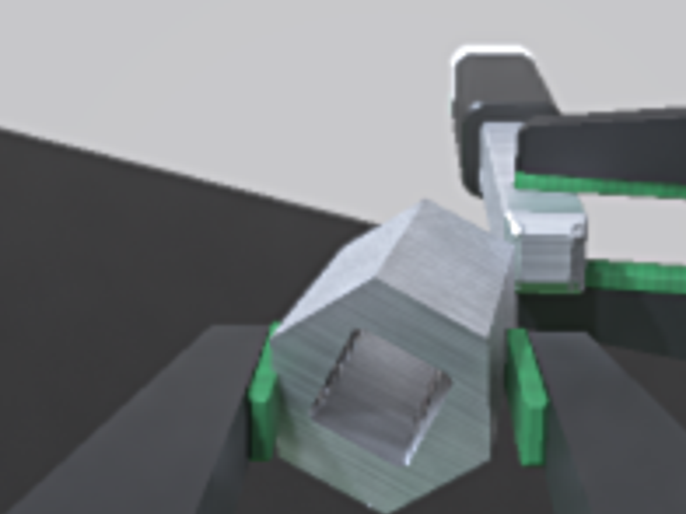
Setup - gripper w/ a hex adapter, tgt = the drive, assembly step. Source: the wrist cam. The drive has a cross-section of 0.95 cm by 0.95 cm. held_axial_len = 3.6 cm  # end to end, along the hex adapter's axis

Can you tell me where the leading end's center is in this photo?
(430, 294)

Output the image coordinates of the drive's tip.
(546, 258)

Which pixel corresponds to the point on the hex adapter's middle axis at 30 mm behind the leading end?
(390, 377)

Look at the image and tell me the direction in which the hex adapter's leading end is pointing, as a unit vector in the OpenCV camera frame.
[0.15, -0.27, 0.95]

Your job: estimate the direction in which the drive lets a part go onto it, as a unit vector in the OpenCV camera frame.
[0.02, -0.33, 0.94]

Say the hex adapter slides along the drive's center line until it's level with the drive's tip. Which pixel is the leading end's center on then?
(430, 289)

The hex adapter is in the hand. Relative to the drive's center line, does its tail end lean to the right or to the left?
Left

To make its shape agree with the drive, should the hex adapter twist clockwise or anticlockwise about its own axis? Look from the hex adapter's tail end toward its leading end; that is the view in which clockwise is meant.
Anticlockwise

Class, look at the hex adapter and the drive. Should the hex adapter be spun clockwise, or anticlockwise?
anticlockwise

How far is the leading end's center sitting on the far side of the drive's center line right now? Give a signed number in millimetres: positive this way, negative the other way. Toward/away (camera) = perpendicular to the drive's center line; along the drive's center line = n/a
1

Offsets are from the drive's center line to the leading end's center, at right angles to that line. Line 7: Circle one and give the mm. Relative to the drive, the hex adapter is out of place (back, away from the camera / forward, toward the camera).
Back, away from the camera, 1 mm

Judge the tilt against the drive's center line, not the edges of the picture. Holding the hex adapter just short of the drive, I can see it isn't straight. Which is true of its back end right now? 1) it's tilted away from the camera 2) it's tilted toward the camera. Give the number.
2
